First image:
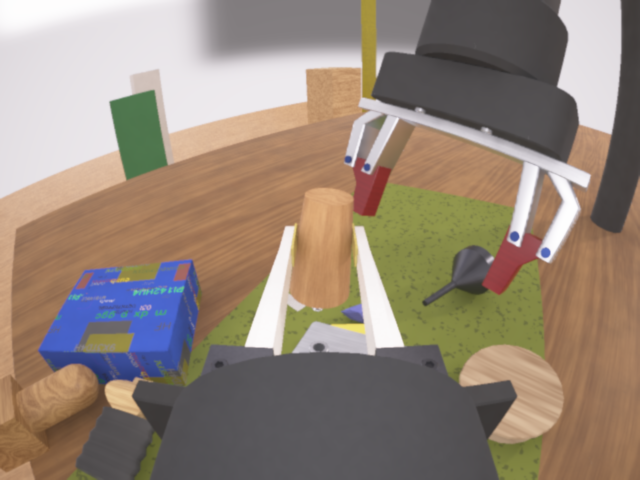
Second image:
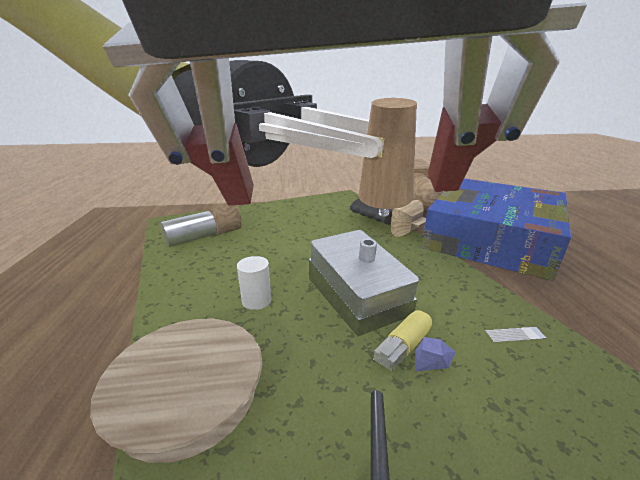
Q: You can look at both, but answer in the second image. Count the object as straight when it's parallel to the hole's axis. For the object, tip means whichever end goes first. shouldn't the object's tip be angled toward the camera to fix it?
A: yes
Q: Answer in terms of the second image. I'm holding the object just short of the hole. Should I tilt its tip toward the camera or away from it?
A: Toward the camera.
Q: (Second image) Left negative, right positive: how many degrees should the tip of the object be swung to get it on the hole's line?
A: -3°
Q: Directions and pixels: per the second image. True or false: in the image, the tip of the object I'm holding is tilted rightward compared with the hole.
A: True
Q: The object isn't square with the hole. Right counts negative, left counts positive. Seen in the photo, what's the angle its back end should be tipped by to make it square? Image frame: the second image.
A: -3°
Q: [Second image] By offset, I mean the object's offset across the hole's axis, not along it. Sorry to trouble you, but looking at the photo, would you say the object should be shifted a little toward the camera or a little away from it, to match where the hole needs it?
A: away
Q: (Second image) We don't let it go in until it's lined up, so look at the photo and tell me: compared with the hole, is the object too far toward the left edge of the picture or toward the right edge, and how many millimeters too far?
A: Toward the right edge, 6.6 mm
